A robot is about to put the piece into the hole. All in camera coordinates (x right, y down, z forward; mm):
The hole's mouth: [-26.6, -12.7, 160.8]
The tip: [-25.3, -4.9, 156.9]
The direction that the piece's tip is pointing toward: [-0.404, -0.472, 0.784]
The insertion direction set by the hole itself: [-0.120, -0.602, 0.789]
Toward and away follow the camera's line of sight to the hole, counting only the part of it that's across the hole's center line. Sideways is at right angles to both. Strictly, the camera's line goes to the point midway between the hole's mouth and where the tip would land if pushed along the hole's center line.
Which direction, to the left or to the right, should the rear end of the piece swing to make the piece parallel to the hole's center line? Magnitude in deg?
Left, 16.2°

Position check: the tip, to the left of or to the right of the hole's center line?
Right

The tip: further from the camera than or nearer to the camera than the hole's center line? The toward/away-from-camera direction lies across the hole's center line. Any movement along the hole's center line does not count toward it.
Further

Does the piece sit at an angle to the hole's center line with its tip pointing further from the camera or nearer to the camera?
Further
